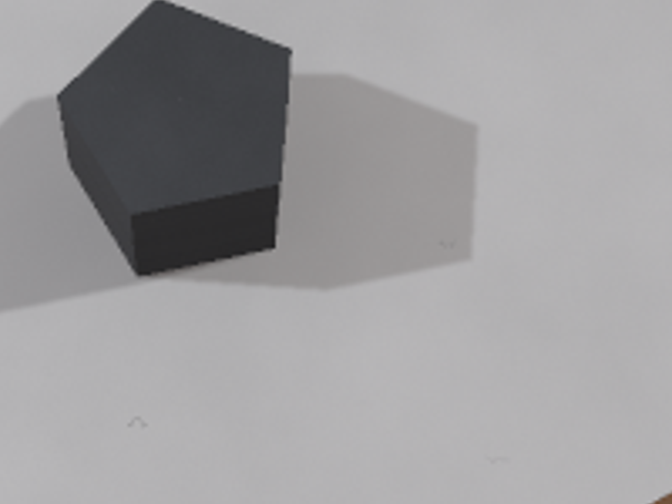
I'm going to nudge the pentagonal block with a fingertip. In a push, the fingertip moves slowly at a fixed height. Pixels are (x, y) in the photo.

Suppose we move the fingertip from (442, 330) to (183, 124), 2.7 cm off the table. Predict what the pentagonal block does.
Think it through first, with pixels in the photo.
In the photo, it goes mostly left.
The center of mass is at (184, 142). Projected to the push's height, it's at (183, 123).
The push's line passes through the center of mass.
Pushing left, through the center of mass, slides it with almost no turn.
Answer: It slides along with almost no turn.
